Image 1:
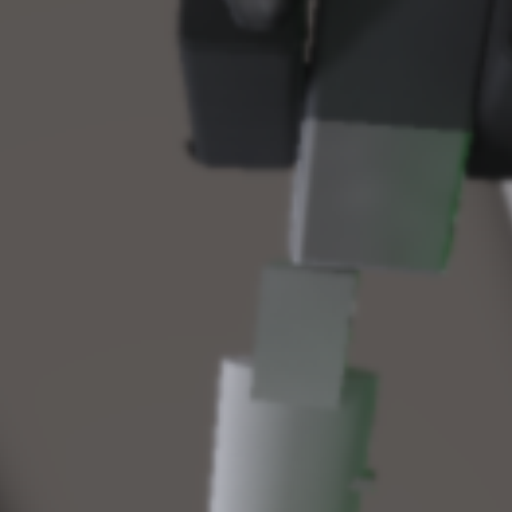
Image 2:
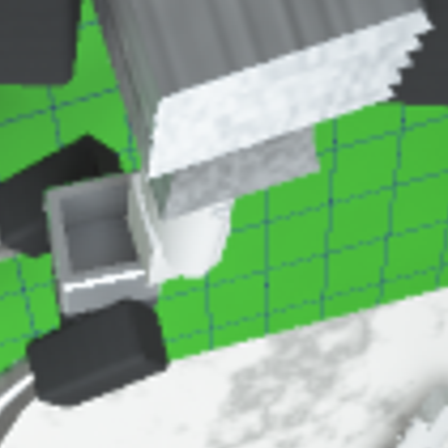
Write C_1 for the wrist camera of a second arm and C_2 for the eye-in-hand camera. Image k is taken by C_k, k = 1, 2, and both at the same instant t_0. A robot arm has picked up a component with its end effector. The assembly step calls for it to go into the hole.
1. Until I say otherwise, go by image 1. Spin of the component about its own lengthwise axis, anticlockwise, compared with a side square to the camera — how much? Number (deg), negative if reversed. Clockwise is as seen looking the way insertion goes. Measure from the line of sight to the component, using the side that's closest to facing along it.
4

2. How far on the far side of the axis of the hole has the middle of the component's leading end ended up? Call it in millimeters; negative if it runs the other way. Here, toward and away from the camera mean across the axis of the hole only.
7.7

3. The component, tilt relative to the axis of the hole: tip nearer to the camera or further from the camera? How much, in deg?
0 degrees

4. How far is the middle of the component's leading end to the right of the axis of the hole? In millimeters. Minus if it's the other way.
-4.8

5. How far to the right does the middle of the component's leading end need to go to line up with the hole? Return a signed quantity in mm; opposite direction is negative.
4.8
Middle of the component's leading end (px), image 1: [312, 266]
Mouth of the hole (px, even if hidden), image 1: [362, 262]
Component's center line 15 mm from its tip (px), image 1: [295, 413]
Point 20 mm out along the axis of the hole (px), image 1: [333, 470]
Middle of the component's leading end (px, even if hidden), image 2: [172, 242]
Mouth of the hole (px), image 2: [104, 228]
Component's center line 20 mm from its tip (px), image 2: [186, 172]
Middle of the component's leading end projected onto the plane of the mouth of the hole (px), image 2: [171, 246]
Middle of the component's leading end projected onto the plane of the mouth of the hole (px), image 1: [314, 251]
